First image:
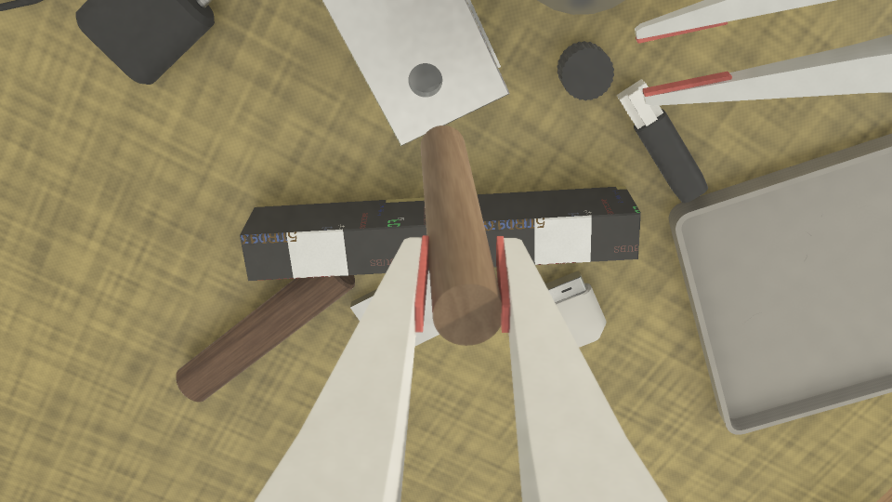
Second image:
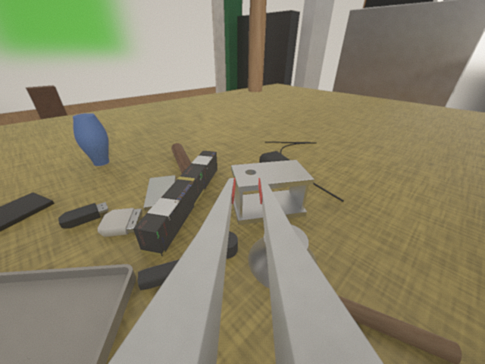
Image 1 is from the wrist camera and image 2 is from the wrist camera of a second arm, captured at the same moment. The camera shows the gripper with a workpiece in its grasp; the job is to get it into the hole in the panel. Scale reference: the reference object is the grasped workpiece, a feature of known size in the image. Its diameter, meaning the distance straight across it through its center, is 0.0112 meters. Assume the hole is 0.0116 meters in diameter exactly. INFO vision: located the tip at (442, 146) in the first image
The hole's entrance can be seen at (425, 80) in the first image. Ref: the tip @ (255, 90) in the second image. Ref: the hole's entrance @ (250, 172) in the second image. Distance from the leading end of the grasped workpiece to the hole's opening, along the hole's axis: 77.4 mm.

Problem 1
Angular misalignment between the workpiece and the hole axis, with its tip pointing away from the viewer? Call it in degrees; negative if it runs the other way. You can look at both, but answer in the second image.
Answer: 2
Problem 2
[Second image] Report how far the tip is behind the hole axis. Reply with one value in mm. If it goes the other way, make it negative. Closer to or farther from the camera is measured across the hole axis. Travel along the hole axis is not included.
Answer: -6
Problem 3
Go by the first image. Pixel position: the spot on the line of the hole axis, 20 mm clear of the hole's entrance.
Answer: (424, 95)
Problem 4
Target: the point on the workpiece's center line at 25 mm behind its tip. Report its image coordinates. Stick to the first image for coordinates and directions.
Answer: (448, 182)
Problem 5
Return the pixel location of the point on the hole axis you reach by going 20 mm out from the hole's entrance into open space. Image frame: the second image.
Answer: (251, 154)
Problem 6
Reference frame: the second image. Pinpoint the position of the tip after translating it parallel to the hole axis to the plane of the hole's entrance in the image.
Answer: (251, 175)
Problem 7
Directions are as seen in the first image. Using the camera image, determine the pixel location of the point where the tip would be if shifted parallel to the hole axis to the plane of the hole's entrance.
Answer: (440, 73)
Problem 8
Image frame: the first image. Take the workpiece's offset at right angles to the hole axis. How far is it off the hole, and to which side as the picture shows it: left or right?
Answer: 5 mm to the right
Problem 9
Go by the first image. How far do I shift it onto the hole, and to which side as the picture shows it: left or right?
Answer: 5 mm to the left
